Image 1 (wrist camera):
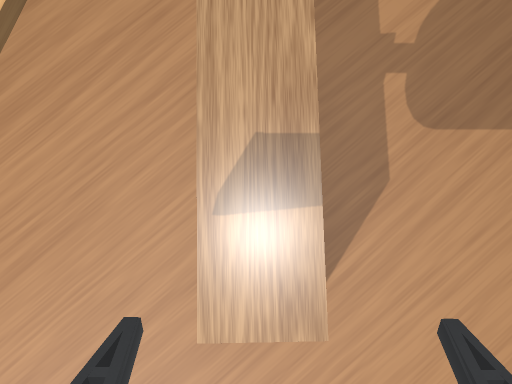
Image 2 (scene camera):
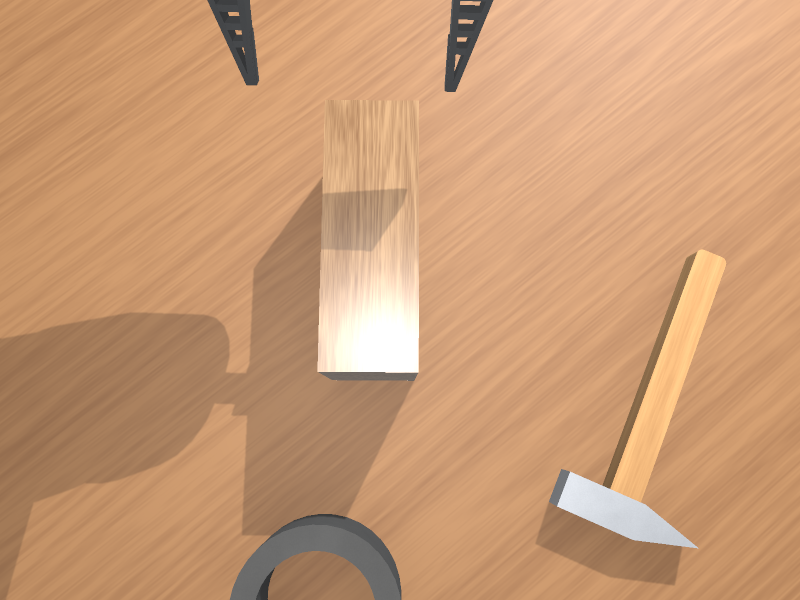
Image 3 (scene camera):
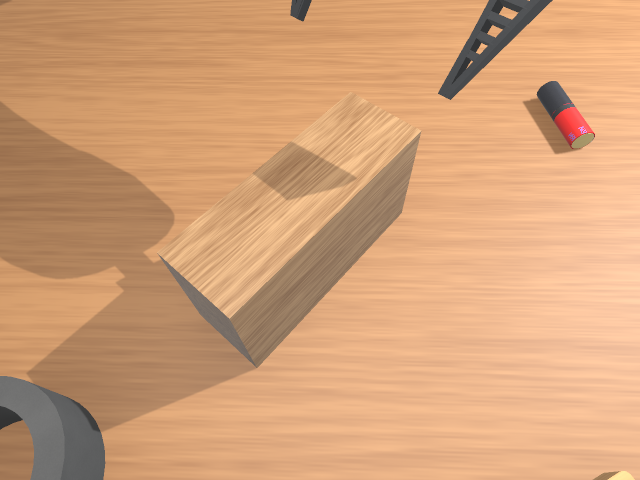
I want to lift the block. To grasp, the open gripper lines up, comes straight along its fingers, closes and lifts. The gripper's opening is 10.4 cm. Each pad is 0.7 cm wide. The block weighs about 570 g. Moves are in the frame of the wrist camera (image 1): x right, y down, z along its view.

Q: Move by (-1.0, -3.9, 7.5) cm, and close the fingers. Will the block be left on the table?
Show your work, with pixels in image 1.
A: Open fingertips: (159, 206) and (359, 207)
Their height above the table: 7.2 cm
Way in: clear.
The fingers overlap it by 3.1 cm from their tips.
Width at the pads: 5.9 cm
Once gripped, the pads press on it head-on.
Weight: about 570 g
Center of mass: (259, 175)
The pads can hold that.
Answer: No.

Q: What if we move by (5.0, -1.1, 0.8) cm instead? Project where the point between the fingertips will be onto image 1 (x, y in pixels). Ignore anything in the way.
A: (422, 287)

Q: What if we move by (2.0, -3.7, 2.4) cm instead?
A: (334, 214)
